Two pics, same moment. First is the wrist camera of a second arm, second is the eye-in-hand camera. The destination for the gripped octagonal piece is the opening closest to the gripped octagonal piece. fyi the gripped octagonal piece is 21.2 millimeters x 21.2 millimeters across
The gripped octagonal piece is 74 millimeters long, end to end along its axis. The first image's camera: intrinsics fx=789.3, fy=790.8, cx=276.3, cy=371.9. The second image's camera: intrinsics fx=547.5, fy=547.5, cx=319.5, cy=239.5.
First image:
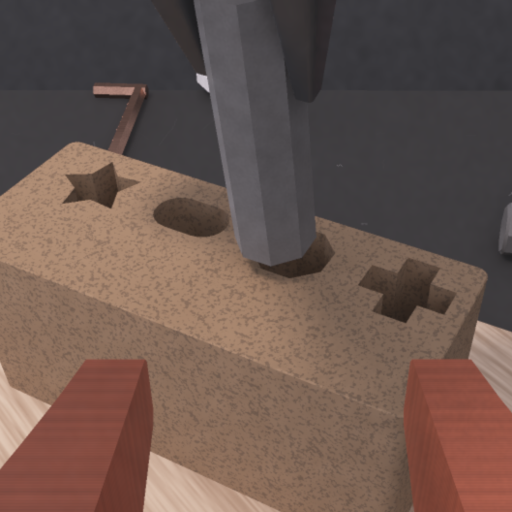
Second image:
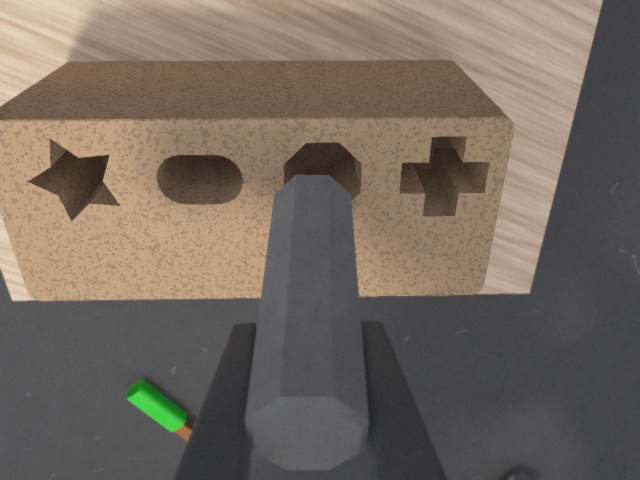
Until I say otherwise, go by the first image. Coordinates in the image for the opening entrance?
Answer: [293, 251]
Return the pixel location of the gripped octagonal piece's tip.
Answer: [275, 240]
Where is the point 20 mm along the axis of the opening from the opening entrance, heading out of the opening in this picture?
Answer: [293, 192]
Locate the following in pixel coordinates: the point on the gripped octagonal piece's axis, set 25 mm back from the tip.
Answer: [266, 167]
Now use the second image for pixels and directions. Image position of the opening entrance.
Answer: [322, 179]
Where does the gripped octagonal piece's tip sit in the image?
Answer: [312, 205]
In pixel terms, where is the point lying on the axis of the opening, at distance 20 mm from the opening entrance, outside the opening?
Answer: [324, 212]
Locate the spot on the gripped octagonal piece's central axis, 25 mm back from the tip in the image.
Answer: [311, 261]
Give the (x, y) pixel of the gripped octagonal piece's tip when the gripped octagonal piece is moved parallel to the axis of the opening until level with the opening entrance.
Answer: [312, 195]
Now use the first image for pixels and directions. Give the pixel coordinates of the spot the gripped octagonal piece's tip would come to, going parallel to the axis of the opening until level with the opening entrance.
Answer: [276, 258]
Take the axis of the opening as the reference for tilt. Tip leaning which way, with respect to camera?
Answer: Away from the camera.
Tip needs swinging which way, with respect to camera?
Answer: Toward the camera.
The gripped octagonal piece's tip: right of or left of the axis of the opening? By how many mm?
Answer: 5.0 mm left
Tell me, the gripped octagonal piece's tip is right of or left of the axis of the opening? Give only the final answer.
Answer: Left
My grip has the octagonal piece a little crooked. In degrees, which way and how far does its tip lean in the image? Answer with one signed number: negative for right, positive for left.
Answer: -4°
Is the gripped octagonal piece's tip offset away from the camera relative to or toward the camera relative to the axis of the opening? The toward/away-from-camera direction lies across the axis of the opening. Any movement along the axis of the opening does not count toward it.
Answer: Toward
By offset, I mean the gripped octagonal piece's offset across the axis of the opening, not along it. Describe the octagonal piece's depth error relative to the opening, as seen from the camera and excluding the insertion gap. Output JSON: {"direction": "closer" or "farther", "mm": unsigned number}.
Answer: {"direction": "closer", "mm": 3.0}
